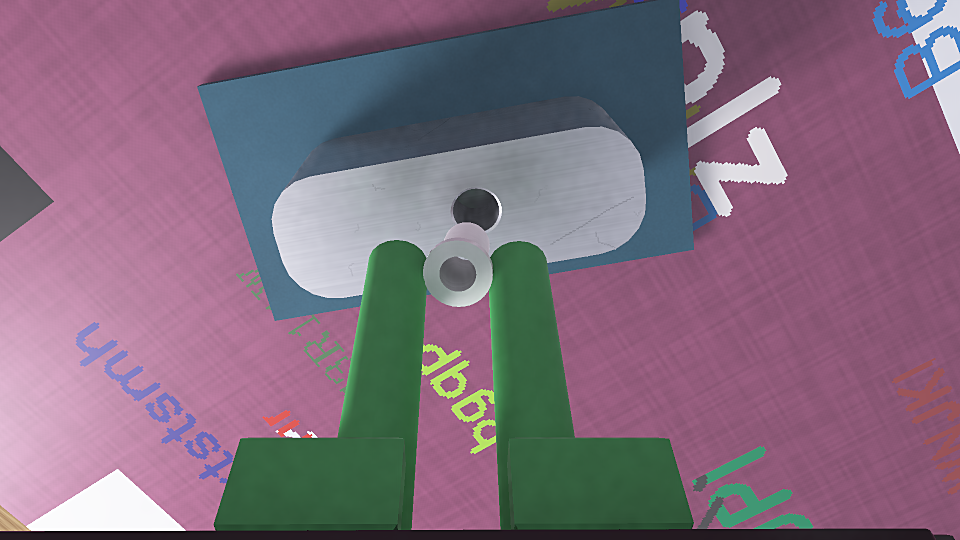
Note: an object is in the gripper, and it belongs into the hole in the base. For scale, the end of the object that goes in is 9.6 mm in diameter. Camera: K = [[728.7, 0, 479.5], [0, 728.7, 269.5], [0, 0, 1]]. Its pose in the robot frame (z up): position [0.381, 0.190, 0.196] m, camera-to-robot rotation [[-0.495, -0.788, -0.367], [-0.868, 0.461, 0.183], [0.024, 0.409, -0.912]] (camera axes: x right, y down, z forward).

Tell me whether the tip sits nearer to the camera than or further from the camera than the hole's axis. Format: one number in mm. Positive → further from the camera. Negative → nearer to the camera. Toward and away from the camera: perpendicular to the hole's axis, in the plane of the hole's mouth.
1.9

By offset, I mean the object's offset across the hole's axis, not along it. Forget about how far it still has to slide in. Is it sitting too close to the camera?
No

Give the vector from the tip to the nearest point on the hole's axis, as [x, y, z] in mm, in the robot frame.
[0.6, -3.0, 0.0]

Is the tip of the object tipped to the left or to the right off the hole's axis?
right

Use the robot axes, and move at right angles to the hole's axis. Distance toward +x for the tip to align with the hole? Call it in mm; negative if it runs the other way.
0.6

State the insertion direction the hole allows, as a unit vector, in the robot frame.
[0.00, 0.00, -1.00]

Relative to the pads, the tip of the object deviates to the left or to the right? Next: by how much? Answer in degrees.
5.5° right

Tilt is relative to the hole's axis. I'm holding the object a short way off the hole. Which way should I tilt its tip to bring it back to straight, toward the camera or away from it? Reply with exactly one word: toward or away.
toward

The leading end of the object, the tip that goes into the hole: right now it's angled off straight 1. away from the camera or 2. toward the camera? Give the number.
1

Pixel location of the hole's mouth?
(476, 211)

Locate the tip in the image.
(466, 244)

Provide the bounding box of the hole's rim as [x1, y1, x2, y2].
[452, 189, 499, 233]

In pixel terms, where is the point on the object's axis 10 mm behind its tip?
(462, 258)

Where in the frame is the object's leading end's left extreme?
(444, 244)

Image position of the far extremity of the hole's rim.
(477, 233)

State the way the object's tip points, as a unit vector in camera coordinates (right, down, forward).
[0.07, -0.32, 0.95]

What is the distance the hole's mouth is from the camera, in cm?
16.7 cm

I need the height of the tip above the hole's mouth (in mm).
14.8

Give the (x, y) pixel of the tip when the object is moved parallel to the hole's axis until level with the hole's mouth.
(466, 220)
